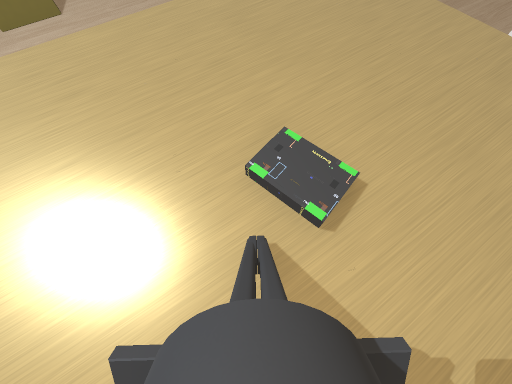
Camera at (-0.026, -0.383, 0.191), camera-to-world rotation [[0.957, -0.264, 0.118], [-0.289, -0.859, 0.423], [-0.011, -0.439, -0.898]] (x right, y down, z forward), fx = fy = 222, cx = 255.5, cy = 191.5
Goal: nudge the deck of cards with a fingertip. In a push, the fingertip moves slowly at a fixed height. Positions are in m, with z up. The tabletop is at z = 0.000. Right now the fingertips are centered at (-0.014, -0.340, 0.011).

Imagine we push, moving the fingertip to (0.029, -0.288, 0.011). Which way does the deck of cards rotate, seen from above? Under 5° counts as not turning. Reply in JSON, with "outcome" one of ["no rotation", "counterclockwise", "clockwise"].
{"outcome": "clockwise"}
